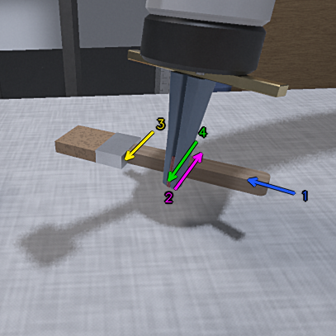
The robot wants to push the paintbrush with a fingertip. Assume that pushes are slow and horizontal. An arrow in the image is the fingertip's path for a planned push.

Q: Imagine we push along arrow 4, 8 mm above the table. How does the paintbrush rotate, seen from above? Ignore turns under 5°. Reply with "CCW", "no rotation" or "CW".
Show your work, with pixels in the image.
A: The push goes from (196, 142) to (169, 179).
In the image, it goes mostly down.
The center of mass is at (136, 154).
The push's line passes right of the center of mass.
Pushing down, right of the center of mass, turns it clockwise.
Answer: CW
